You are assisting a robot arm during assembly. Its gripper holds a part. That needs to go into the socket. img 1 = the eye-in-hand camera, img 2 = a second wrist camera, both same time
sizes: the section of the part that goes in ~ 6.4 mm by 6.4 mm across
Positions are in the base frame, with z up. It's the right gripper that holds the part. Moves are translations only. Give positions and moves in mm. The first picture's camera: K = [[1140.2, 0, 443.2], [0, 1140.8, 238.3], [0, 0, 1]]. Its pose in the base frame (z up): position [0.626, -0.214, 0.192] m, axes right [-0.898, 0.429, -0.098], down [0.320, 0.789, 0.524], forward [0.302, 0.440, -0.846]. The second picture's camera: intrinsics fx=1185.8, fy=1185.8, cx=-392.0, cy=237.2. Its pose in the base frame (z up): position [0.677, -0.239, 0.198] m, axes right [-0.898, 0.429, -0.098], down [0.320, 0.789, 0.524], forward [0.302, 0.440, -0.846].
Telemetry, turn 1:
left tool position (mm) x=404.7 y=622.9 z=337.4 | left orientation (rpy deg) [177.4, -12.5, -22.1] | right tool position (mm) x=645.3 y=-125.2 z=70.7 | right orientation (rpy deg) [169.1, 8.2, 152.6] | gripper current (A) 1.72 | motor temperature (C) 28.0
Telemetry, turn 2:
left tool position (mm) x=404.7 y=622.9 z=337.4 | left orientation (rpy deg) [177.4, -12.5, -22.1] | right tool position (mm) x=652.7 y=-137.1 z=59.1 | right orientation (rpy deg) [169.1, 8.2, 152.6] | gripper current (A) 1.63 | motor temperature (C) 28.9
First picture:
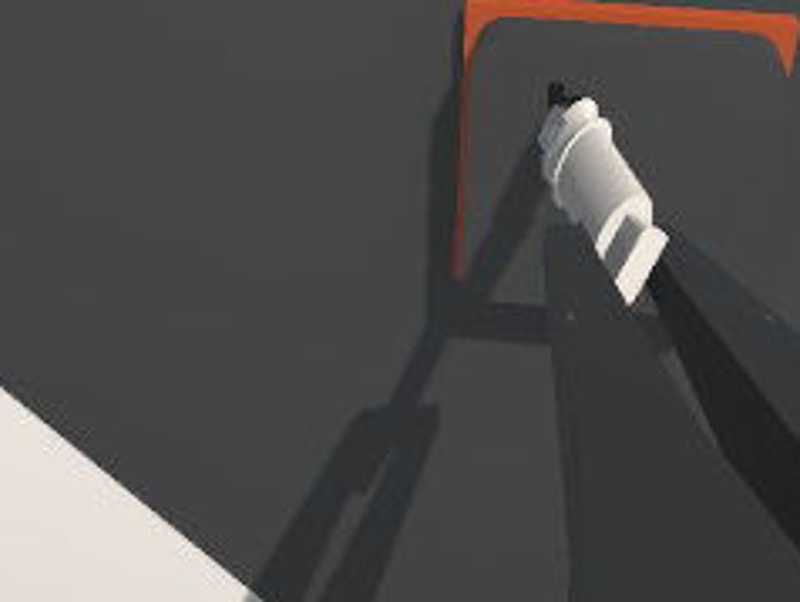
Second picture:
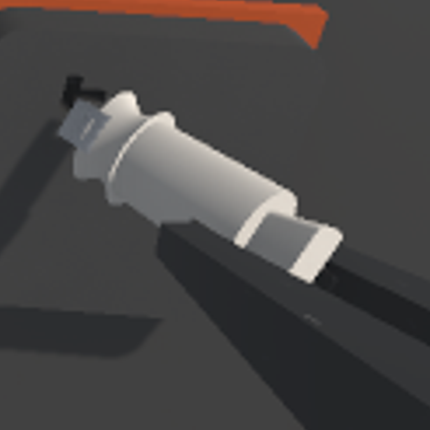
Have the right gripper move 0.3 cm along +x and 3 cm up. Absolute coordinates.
x=655.7 y=-137.1 z=89.1
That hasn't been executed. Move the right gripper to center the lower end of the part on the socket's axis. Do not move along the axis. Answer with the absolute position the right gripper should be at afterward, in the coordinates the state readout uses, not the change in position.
x=651.0 y=-139.4 z=59.1
